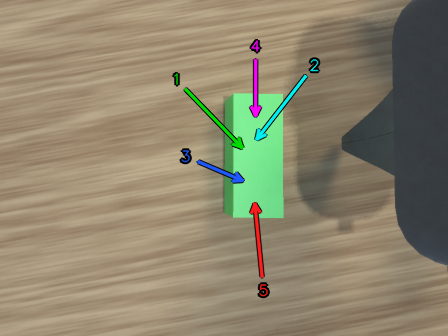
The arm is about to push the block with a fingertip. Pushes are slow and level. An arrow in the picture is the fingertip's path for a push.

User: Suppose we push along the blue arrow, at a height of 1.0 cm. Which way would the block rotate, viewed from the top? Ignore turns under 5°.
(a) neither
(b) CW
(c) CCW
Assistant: c
